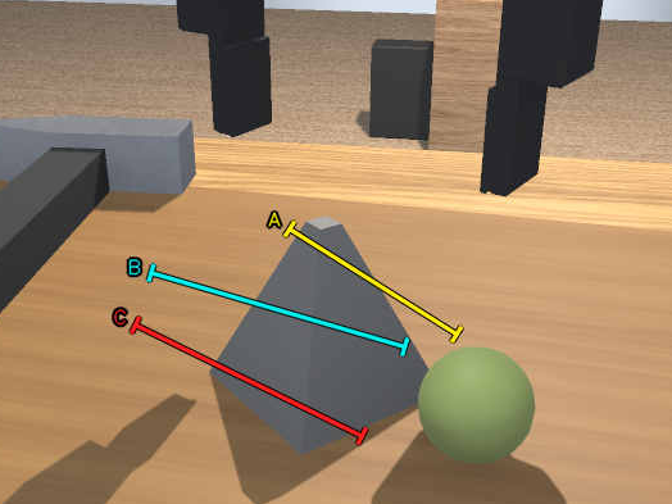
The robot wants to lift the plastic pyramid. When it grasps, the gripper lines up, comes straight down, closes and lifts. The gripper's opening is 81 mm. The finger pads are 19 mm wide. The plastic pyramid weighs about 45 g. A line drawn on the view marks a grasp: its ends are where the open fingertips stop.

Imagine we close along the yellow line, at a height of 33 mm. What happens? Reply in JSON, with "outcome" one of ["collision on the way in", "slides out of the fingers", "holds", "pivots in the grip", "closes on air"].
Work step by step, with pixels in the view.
Open fingertips: (289, 229) and (456, 334)
Way in: clear.
The fingers overlap it by 19 mm from their tips.
Width at the pads: 21 mm
Once gripped, the pads press on it about 25° from head-on.
Weight: about 45 g
Center of mass: (323, 339), 7 mm horizontally from the middle of where it's gripped
The pads can hold that.
Answer: {"outcome": "holds"}
